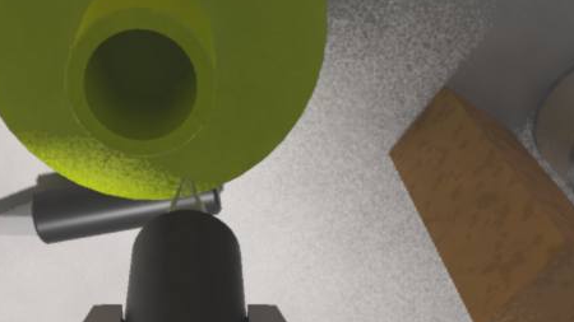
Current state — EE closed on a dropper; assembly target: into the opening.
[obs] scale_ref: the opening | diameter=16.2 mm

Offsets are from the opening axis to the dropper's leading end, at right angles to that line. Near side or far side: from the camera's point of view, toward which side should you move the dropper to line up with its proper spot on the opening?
Near side
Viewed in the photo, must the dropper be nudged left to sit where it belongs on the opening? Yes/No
Yes
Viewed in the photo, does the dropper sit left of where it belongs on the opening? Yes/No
No
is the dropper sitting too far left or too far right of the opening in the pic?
too far right
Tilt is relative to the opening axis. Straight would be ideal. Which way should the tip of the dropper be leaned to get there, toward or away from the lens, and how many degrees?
Away from the lens, 2°
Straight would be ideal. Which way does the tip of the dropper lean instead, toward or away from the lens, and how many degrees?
Toward the lens, 2°
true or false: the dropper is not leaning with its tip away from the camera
true
